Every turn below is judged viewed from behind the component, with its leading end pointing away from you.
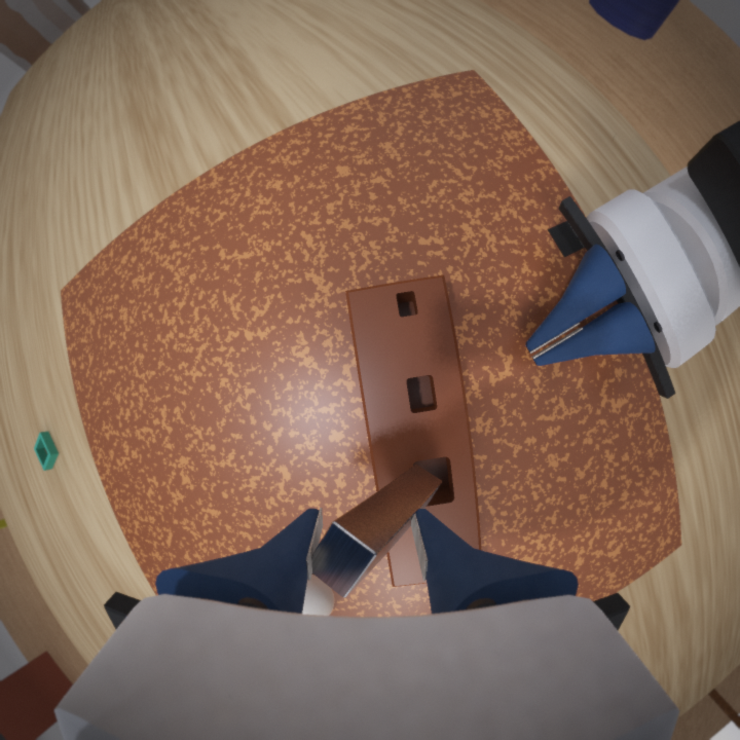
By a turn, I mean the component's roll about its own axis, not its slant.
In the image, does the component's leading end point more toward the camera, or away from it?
Away
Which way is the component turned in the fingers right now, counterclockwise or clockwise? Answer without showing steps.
Clockwise
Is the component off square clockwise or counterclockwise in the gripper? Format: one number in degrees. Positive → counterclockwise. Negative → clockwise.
-29
